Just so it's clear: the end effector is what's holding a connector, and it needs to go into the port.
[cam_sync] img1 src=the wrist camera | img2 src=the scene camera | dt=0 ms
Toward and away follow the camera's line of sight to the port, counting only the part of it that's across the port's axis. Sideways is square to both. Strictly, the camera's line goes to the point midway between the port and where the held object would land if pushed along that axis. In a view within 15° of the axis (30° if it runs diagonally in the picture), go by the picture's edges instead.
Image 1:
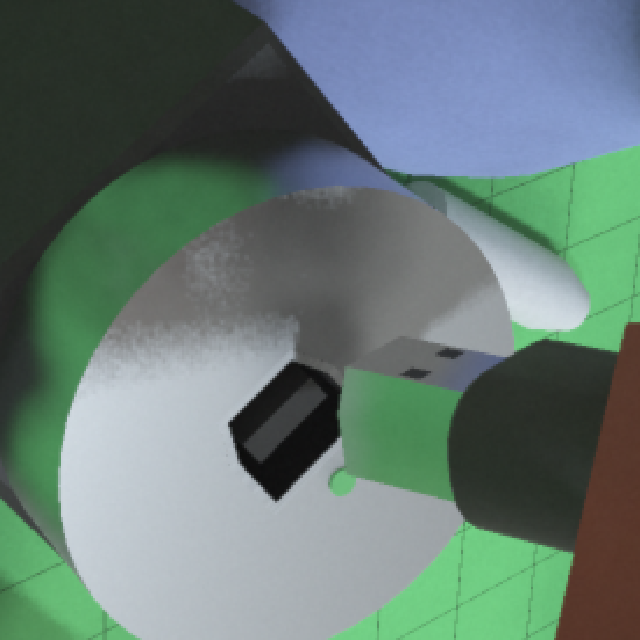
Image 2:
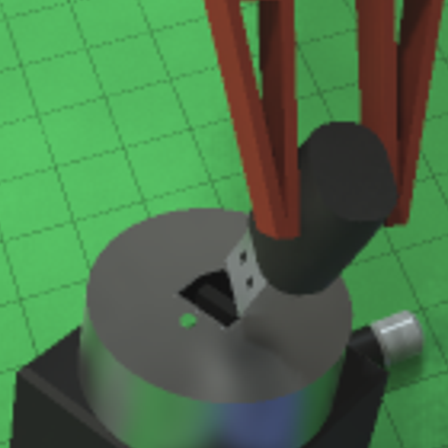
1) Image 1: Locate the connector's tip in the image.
(376, 400)

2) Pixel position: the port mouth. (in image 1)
(290, 424)

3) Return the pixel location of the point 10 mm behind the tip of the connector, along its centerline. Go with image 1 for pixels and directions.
(487, 425)

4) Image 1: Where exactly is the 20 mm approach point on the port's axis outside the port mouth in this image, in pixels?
(426, 552)

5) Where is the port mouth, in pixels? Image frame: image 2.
(221, 295)

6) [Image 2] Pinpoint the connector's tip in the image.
(257, 286)

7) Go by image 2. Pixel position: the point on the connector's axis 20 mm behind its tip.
(314, 217)

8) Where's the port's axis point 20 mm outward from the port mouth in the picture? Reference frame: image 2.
(242, 184)

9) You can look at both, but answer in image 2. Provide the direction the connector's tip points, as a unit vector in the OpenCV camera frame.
[-0.40, 0.51, 0.76]

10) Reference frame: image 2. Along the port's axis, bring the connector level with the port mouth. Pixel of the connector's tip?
(252, 315)

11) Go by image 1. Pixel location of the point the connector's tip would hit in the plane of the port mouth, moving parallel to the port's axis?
(341, 369)

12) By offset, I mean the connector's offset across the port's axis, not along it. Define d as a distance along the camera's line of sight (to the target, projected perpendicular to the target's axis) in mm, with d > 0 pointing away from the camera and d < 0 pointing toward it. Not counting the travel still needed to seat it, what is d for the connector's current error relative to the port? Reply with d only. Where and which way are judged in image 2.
-3

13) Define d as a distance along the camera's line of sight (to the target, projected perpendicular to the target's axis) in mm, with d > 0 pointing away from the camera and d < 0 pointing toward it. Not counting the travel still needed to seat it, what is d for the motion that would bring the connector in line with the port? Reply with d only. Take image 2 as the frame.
3

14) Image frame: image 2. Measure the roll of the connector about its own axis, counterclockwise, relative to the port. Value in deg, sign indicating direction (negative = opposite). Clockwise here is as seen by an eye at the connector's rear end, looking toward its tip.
-33

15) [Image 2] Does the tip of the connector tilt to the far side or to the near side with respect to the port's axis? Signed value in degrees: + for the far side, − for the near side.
16

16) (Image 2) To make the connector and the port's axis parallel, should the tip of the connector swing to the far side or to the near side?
near side

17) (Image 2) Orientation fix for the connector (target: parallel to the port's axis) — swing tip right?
yes

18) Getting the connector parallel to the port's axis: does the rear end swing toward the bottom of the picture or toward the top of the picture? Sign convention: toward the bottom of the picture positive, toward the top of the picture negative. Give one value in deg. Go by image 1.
20

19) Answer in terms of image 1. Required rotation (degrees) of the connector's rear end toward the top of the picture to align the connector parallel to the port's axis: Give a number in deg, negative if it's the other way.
-20
